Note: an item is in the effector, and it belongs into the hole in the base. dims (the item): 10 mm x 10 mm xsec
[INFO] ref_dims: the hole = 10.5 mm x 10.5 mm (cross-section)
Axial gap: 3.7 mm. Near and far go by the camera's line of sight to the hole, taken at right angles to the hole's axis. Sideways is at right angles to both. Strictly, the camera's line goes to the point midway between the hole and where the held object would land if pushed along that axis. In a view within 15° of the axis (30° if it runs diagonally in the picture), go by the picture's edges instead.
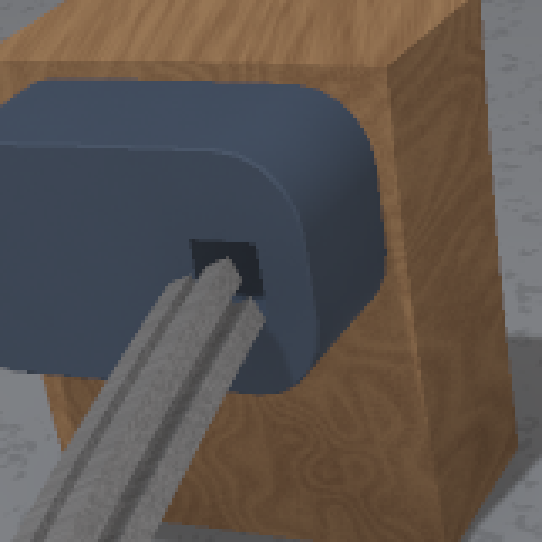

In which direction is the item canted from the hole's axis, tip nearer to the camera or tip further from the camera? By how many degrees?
further, 9°
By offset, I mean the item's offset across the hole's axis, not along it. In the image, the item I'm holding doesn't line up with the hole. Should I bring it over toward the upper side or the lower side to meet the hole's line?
upper
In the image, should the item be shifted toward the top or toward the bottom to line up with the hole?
Toward the top
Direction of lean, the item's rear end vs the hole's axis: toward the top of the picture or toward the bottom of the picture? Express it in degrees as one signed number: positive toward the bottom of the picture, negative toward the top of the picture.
+8
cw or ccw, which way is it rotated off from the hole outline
ccw
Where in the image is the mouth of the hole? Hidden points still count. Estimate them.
(228, 277)
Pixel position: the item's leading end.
(216, 302)
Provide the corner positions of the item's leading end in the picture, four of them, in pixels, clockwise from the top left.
(168, 284), (228, 256), (265, 320), (205, 346)
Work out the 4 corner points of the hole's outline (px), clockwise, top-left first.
(189, 239), (255, 243), (267, 315), (202, 310)
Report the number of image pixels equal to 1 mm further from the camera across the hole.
5.7
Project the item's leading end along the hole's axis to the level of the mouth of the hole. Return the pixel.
(230, 288)
